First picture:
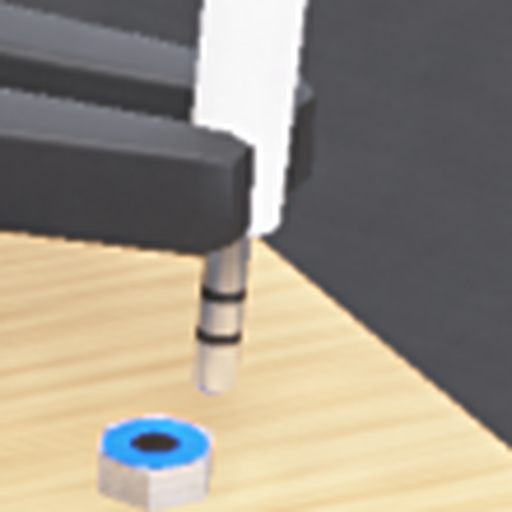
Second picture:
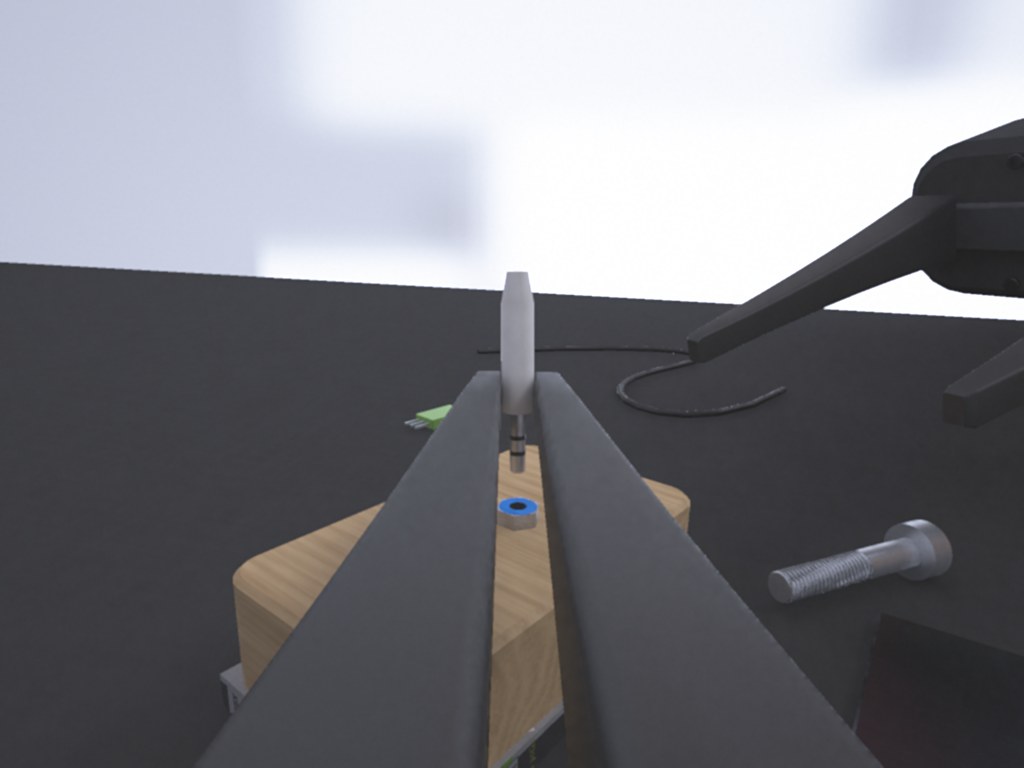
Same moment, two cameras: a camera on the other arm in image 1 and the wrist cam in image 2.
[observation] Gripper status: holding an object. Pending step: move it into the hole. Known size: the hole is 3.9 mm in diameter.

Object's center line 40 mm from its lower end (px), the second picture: [517, 288]
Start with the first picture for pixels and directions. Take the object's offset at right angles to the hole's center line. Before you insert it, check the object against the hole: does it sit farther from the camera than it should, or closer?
Closer
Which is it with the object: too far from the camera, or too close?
Too close to the camera, 2 mm.
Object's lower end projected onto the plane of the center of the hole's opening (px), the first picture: [210, 455]
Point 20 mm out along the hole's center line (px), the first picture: [161, 204]
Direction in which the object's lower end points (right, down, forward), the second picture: [0.00, 0.98, 0.21]
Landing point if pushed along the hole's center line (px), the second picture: [517, 497]
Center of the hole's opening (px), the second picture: [517, 506]
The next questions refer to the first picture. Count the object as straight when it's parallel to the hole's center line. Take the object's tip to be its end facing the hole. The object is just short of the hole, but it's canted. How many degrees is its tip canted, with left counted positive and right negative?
+4°
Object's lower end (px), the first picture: [212, 386]
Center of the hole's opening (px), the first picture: [155, 443]
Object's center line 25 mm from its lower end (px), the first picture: [246, 74]
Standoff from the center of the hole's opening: 6 mm
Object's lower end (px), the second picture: [517, 472]
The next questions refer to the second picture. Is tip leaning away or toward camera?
toward
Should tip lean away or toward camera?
away
